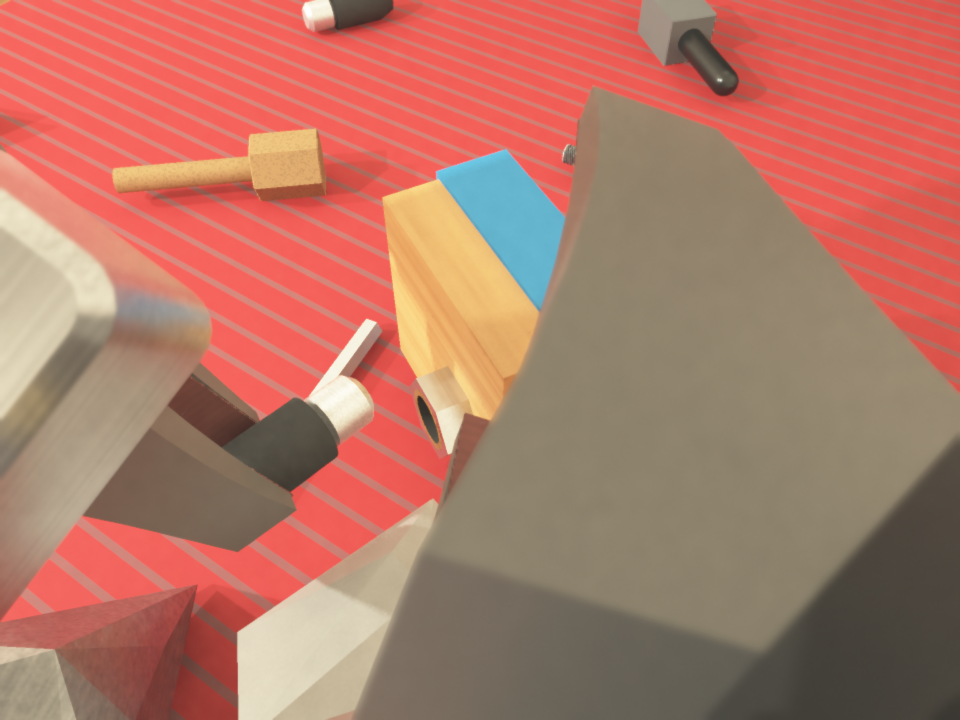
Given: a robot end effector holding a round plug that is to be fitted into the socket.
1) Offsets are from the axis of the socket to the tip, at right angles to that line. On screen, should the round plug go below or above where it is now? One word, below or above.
below
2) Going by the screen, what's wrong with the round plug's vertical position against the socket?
It's high
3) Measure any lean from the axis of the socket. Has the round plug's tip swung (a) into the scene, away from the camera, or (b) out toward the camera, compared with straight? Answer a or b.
a
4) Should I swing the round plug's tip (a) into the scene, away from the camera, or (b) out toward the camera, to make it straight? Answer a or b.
b
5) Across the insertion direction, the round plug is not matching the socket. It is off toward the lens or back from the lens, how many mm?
Toward the lens, 16 mm.
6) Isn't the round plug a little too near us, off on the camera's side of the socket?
Yes
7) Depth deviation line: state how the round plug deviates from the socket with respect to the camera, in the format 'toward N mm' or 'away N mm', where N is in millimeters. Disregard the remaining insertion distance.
toward 16 mm
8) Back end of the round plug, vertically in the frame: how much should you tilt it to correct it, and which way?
14.2°, up
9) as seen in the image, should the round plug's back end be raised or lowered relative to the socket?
it should be raised.
